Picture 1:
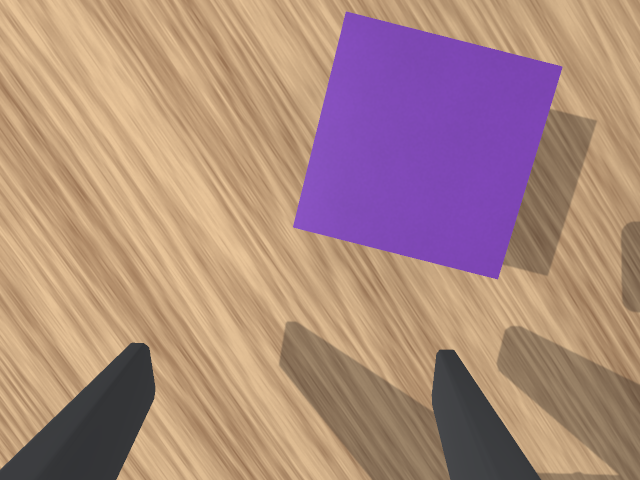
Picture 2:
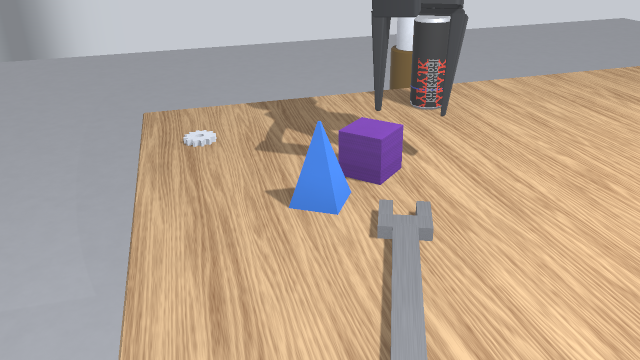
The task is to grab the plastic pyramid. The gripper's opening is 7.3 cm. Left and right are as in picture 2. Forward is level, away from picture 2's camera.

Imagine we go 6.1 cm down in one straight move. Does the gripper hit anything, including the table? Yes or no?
Yes
